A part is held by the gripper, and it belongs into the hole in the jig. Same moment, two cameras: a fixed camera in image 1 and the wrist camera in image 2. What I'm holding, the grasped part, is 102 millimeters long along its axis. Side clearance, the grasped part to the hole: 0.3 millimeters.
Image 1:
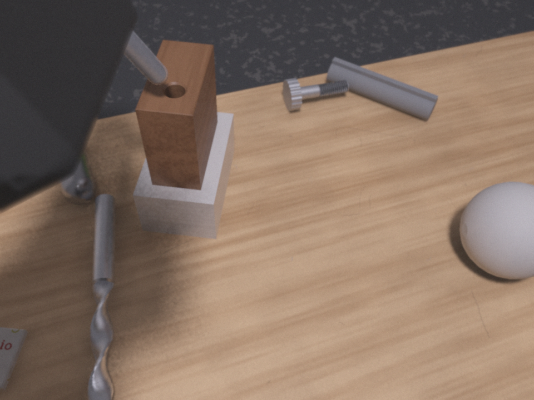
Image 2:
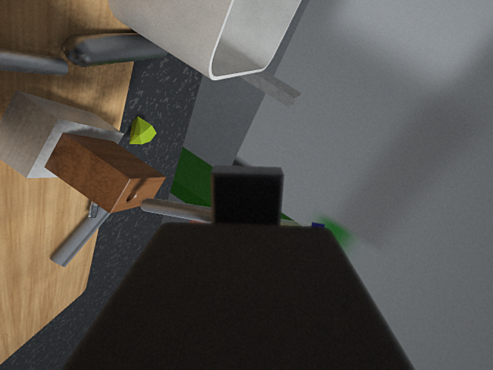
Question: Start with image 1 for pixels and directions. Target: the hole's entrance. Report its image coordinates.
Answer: (174, 89)
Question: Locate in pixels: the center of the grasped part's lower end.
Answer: (163, 80)
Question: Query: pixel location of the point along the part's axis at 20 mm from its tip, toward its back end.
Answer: (130, 45)
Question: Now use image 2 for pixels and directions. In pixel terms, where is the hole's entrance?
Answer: (132, 196)
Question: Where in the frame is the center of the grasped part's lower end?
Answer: (141, 203)
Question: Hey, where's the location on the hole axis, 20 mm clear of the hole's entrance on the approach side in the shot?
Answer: (159, 214)
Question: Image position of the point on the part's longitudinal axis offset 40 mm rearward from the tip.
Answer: (204, 214)
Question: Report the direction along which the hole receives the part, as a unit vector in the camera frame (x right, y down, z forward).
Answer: [-0.83, -0.55, 0.08]
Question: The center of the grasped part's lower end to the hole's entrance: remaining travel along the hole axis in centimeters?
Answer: 0.94 cm
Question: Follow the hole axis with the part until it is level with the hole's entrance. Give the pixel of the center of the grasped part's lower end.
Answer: (128, 194)
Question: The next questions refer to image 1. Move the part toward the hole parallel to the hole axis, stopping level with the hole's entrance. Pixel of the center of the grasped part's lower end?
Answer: (166, 99)
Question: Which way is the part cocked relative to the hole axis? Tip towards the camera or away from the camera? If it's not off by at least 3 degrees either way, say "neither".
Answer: neither
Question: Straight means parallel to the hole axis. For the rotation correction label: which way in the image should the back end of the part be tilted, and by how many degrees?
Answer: Right, 28°
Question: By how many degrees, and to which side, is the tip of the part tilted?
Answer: 28° to the right
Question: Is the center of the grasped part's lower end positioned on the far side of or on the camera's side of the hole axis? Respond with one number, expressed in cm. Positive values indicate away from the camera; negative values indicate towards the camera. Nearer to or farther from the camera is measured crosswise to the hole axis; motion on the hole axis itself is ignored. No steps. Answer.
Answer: -0.51
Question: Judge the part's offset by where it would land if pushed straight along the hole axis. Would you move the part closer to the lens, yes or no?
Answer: No
